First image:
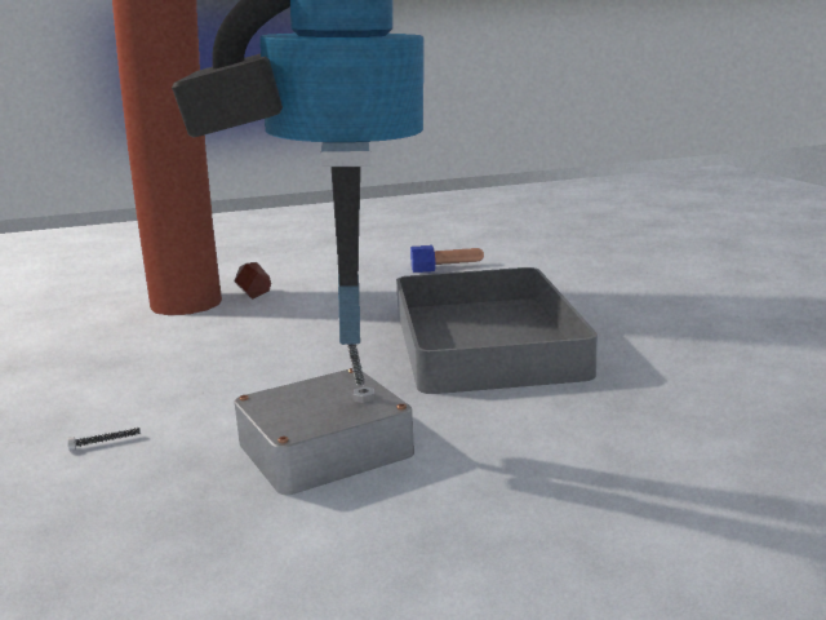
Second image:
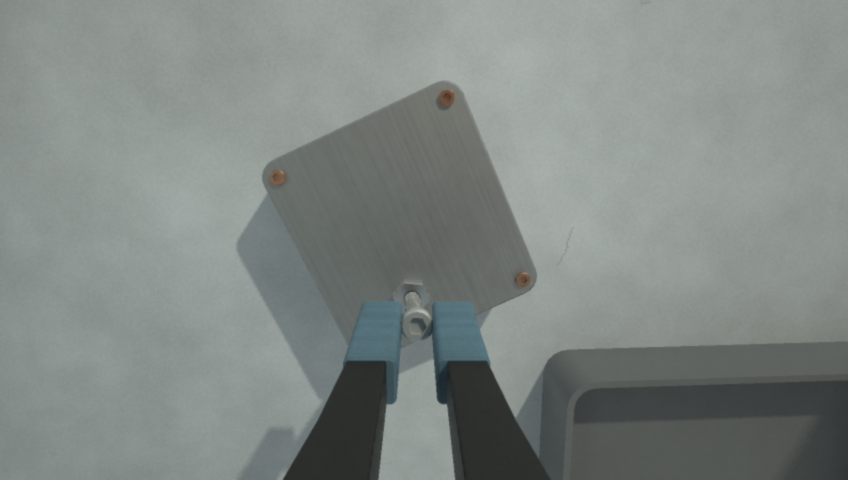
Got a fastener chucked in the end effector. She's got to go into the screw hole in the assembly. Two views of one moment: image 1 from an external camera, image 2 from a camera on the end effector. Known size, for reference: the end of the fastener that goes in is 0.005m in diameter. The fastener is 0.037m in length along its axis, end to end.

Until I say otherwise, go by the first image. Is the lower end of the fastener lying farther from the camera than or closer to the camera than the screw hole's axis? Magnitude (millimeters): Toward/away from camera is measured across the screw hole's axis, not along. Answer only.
0 mm

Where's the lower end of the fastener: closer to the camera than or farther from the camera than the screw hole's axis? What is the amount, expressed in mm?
0 mm

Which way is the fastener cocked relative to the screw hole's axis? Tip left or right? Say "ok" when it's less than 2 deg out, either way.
right

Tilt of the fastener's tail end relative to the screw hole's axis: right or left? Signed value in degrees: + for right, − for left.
-8
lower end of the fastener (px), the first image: (360, 384)
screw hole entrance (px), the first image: (363, 391)
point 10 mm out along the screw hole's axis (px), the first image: (362, 373)
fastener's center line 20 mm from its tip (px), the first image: (352, 348)
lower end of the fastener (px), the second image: (412, 299)
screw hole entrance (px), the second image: (411, 298)
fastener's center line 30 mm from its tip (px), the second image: (415, 319)
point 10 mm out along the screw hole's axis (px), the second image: (412, 309)
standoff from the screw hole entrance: 4 mm
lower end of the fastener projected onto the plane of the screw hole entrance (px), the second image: (411, 295)
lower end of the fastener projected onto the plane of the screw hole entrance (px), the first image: (361, 391)
